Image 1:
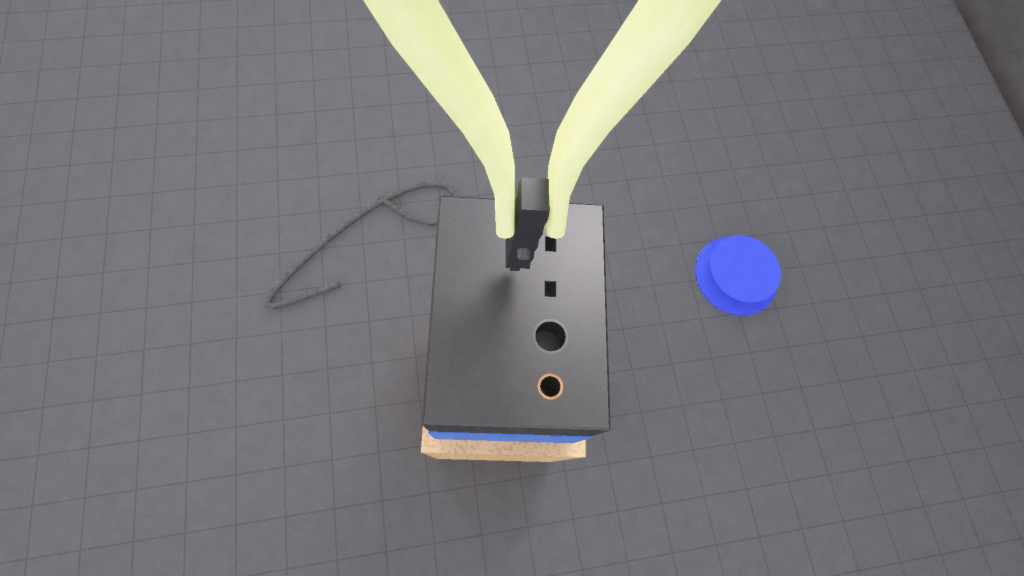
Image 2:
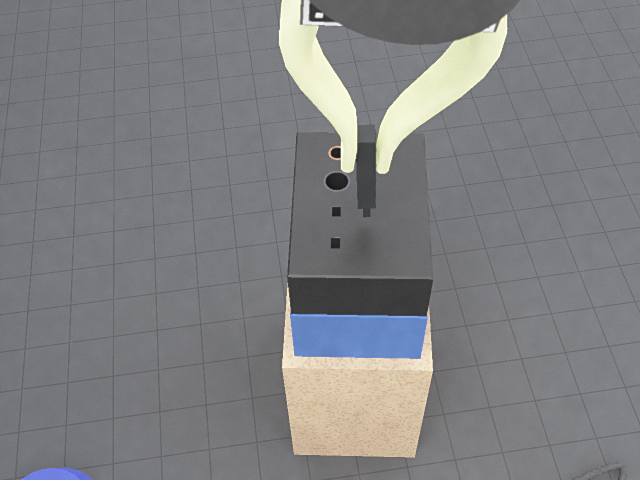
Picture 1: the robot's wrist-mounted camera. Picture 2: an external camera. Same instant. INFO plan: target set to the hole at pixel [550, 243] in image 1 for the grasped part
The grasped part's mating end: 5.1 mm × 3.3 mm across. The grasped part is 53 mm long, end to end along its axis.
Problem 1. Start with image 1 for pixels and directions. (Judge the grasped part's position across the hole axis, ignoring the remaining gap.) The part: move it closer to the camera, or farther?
Farther
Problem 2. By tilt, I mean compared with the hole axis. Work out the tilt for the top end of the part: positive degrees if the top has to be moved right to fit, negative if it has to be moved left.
-1.8°
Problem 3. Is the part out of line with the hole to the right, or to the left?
left
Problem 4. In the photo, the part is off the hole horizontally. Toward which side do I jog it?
The right side
